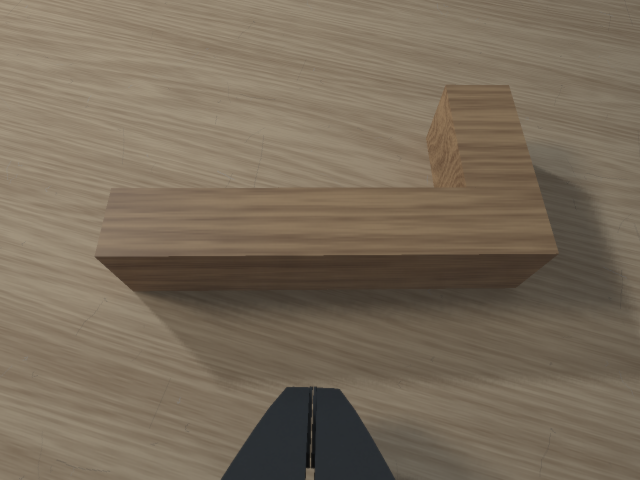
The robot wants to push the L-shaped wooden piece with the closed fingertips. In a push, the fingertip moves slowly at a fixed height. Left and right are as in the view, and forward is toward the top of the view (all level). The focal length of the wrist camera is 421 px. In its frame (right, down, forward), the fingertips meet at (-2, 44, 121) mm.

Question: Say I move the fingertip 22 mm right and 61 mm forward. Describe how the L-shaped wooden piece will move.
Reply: It slides along with almost no turn.
